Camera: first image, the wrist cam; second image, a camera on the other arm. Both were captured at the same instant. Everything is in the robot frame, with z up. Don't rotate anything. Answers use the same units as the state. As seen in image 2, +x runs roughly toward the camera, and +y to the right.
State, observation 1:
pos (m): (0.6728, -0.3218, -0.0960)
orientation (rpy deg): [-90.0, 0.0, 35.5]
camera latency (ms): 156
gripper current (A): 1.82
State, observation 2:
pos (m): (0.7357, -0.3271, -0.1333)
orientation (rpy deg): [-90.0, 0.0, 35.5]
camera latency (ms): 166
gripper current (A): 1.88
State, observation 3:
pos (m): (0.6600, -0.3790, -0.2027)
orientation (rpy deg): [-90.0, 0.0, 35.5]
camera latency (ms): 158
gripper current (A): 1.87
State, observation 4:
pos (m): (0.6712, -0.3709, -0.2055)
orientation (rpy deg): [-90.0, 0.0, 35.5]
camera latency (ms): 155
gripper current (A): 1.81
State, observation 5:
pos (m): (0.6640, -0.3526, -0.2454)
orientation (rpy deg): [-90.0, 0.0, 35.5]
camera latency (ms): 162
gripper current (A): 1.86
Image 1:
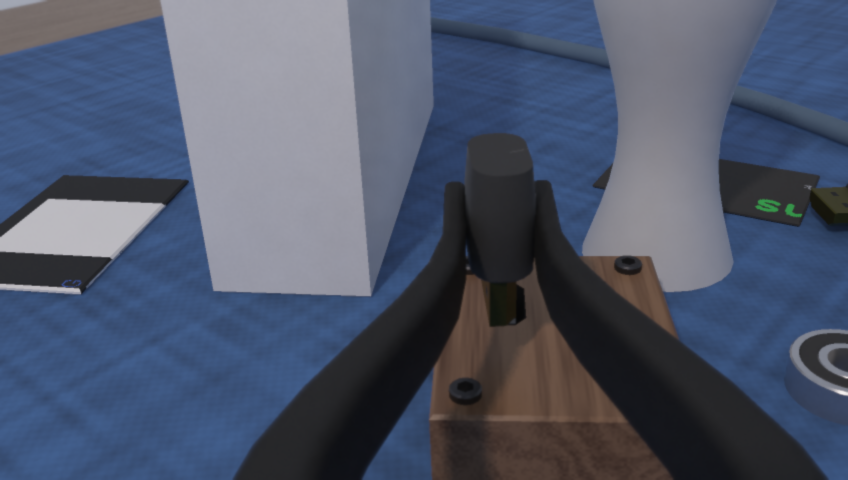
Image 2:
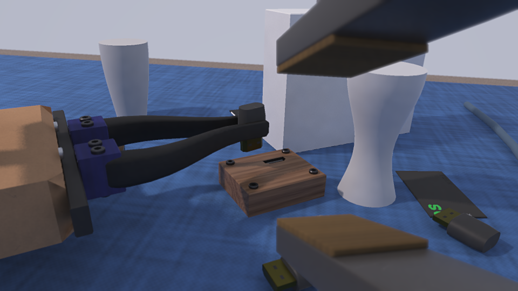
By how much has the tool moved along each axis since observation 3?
(0.0040, 0.0264, -0.0427)
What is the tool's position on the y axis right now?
-0.3526
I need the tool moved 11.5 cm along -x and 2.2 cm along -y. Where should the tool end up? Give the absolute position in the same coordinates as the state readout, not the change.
(0.5490, -0.3746, -0.2454)
